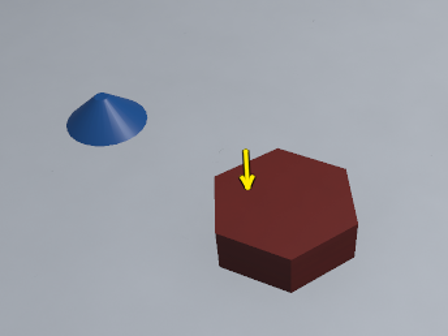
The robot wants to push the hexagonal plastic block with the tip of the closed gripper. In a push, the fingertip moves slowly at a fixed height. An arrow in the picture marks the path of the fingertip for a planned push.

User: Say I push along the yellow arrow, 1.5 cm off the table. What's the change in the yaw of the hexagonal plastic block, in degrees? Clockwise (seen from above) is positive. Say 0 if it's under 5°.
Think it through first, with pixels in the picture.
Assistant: The push goes from [245, 150] to [247, 187].
In the picture, it goes mostly down.
The center of mass is at [284, 216].
The push's line passes left of the center of mass.
Pushing down, left of the center of mass, turns it counterclockwise.
Answer: -14
